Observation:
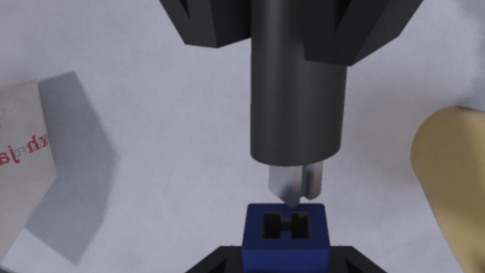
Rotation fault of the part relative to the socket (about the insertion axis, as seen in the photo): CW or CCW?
CCW
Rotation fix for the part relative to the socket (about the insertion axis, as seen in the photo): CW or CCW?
CW
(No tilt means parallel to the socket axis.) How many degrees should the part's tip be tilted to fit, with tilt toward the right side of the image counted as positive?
2.0°
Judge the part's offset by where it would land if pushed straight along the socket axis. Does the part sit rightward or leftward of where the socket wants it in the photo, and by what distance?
Rightward, 1.0 mm
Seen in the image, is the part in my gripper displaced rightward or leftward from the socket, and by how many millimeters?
Rightward, 1.0 mm
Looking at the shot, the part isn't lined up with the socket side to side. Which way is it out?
Right
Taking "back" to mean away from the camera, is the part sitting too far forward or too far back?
too far back
